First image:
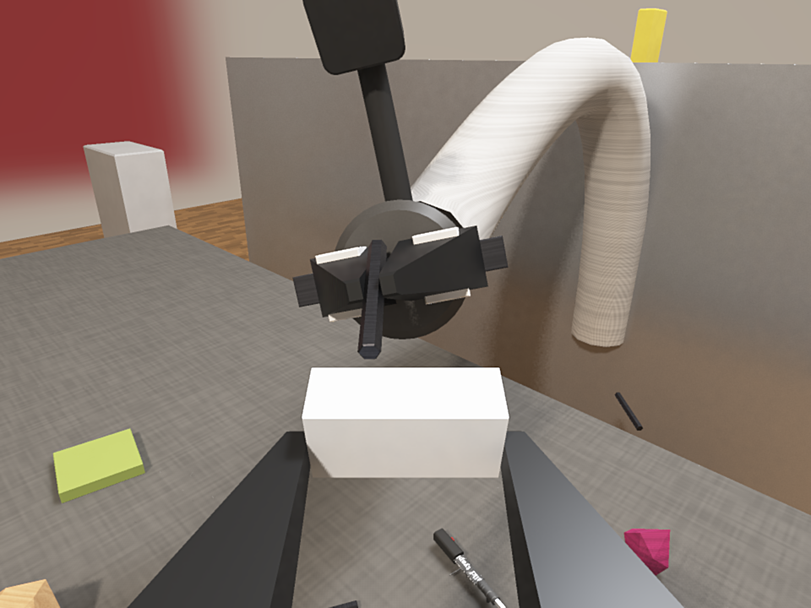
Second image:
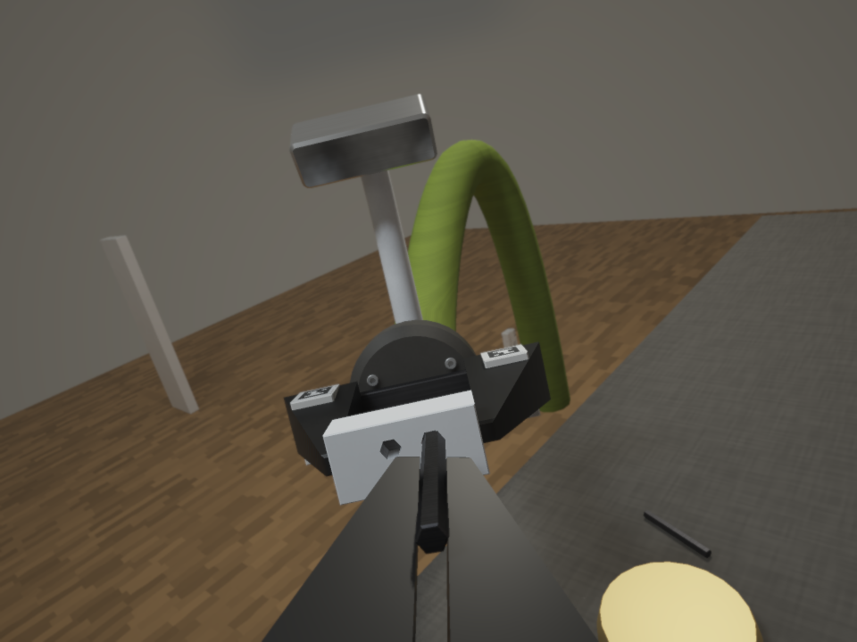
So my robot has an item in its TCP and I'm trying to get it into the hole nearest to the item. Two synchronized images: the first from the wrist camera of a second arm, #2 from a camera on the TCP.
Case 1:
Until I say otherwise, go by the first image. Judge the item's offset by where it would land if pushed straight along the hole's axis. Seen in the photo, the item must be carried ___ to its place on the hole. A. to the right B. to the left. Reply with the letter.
A
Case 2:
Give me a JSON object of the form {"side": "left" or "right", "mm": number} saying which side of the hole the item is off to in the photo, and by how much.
{"side": "left", "mm": 1.6}
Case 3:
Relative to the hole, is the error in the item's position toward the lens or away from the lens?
Toward the lens
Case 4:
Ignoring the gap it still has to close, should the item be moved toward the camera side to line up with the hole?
No
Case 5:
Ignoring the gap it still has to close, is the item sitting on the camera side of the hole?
Yes
